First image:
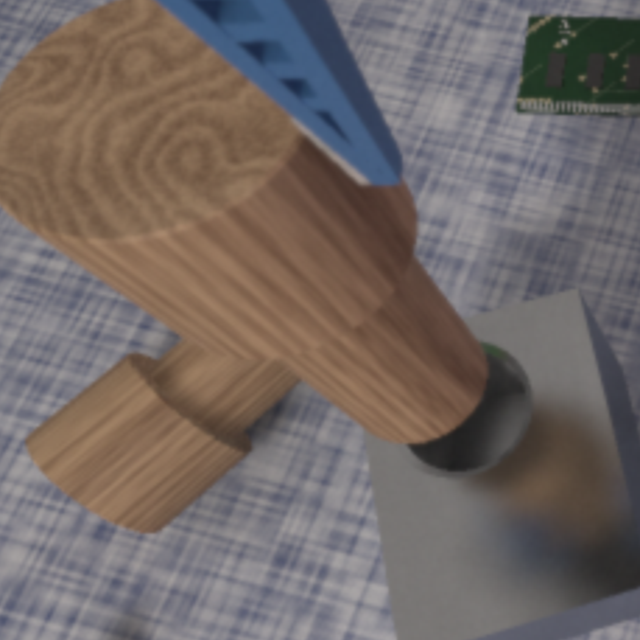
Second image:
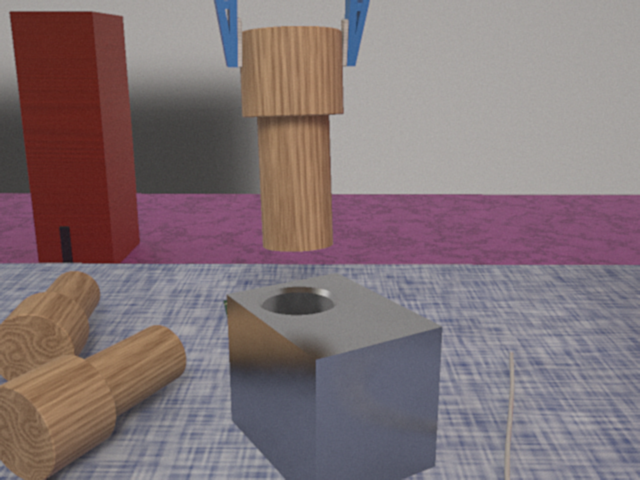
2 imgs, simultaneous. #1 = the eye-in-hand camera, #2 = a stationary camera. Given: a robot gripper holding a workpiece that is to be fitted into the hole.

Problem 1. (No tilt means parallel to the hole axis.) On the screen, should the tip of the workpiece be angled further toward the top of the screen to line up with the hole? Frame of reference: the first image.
Yes

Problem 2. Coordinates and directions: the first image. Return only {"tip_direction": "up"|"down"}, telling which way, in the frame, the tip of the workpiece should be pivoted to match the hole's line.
{"tip_direction": "up"}
